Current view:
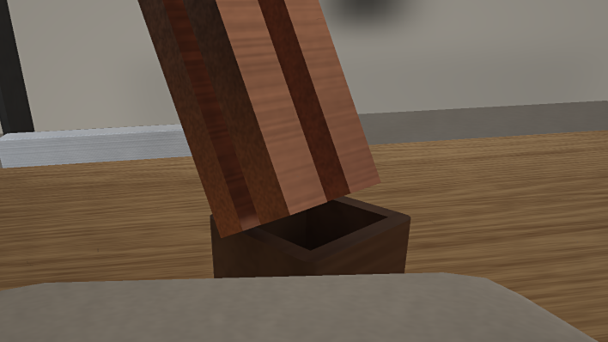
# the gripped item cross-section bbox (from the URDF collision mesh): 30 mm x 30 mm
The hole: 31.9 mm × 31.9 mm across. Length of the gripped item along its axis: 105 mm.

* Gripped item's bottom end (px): [298, 211]
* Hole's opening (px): [308, 216]
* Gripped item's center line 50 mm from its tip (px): [232, 22]
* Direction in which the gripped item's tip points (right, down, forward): [0.33, 0.94, 0.02]
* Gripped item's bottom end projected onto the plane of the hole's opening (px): [297, 238]

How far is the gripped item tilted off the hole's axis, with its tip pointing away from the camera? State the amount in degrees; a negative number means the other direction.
-20

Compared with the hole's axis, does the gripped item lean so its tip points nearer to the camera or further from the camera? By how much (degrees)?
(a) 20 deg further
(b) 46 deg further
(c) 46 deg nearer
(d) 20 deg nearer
d

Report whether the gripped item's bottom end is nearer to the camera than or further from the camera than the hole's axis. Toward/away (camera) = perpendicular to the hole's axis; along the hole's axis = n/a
Nearer

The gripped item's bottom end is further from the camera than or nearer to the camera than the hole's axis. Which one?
Nearer

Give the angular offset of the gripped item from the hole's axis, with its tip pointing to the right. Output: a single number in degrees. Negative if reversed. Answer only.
20

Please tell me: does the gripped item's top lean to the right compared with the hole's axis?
No
